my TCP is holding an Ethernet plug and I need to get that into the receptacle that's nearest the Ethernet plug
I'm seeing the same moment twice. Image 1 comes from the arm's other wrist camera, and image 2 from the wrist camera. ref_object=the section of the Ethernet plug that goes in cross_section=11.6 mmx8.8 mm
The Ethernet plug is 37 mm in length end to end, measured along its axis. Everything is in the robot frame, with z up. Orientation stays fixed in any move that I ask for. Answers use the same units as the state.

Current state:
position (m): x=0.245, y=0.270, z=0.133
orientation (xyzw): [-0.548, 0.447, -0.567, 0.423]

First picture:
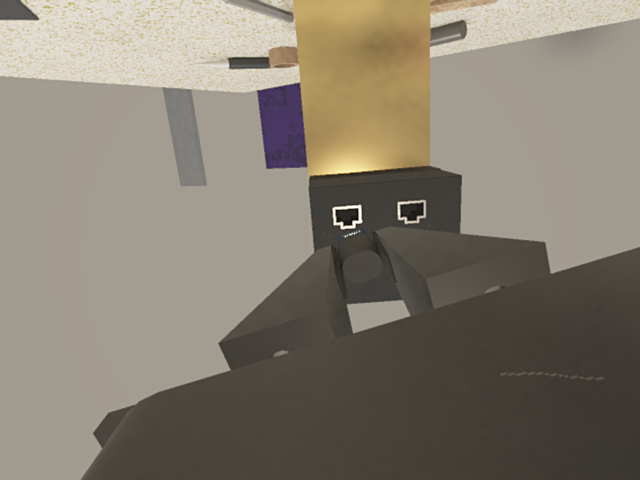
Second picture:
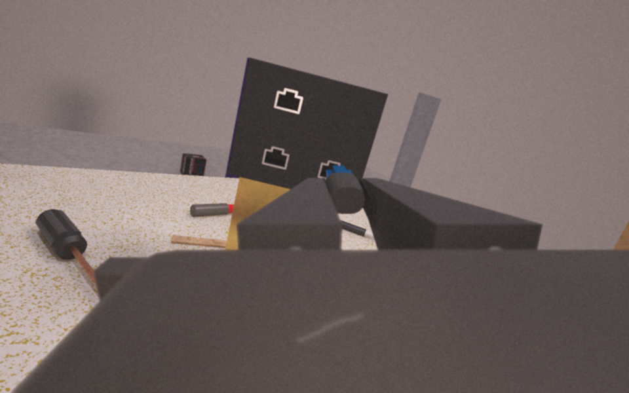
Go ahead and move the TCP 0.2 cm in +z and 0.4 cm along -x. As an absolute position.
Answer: x=0.241, y=0.270, z=0.135

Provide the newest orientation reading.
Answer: [-0.548, 0.447, -0.567, 0.423]
